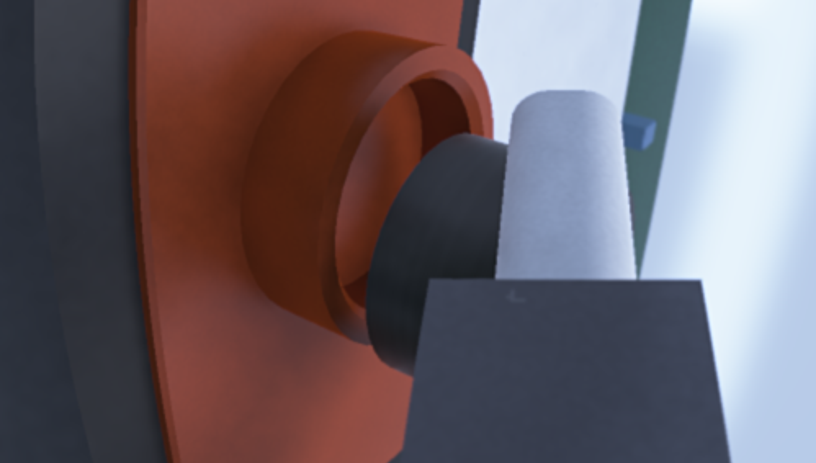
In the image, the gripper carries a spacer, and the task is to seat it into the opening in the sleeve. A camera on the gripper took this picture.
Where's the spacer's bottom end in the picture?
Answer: (440, 254)
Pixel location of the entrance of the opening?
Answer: (418, 199)
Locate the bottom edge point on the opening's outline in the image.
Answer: (381, 314)
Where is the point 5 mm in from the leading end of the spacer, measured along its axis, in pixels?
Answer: (468, 264)
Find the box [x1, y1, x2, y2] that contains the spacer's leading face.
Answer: [365, 133, 500, 368]
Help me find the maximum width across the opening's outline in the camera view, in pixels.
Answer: 242 px
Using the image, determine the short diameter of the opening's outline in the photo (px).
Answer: 120 px
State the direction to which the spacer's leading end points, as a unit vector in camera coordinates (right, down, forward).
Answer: [-0.90, -0.29, 0.31]
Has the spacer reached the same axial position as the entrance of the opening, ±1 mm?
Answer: No
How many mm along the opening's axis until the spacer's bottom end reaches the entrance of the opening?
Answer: 7.9 mm
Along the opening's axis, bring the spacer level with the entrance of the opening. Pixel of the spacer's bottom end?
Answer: (399, 239)
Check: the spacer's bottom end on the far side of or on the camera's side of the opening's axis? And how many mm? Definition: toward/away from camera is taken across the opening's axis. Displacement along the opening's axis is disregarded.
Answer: Camera's side, 1.8 mm
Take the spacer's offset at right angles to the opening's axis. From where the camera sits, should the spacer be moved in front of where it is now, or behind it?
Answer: behind
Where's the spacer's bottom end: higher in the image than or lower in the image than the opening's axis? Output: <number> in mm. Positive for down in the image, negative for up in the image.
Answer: 7.1
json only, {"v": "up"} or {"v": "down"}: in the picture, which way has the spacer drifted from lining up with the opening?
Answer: {"v": "down"}
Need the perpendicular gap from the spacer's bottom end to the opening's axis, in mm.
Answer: 7.3 mm
